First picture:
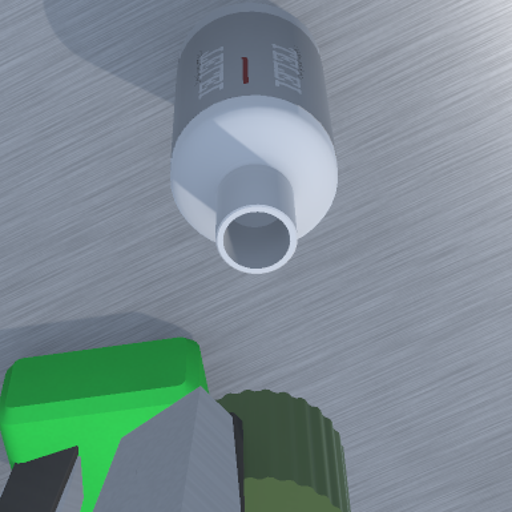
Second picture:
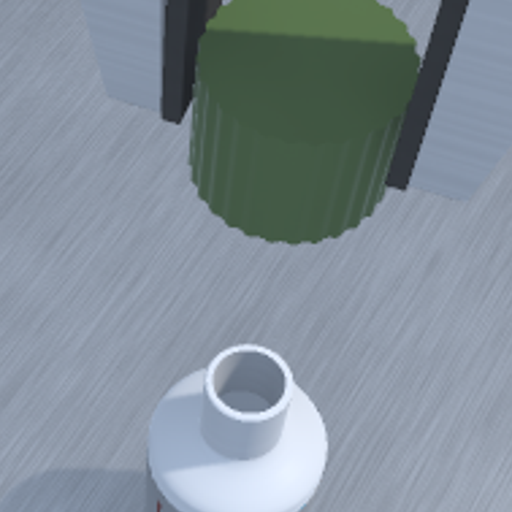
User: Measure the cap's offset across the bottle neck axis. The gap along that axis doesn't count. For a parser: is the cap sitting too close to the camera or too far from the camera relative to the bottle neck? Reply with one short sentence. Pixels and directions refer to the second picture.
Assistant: It is too close to the camera.
